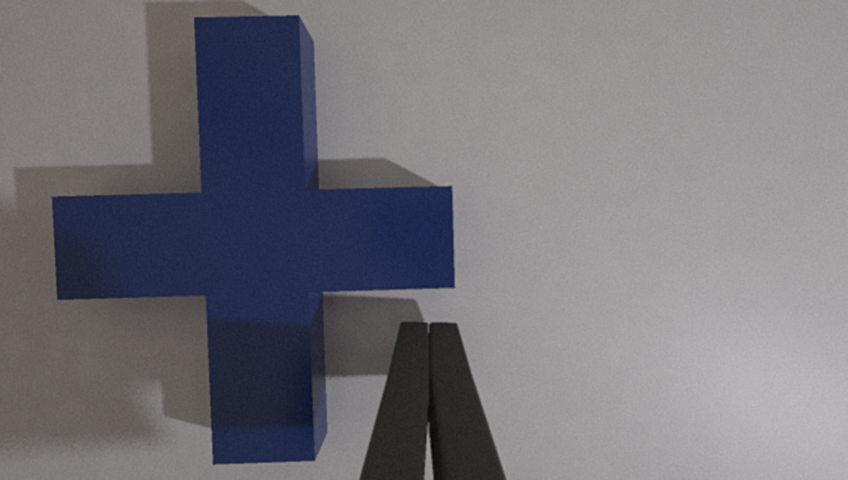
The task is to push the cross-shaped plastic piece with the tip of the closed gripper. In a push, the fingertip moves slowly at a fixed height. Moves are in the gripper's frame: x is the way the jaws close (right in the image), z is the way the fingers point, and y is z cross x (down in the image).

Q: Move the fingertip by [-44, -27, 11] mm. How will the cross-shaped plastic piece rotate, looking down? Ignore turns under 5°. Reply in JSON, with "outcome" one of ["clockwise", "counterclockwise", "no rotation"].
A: {"outcome": "no rotation"}

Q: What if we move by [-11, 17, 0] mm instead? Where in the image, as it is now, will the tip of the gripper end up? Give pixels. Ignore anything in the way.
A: [392, 393]

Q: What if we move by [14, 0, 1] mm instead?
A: [471, 350]

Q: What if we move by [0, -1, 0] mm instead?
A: [428, 348]
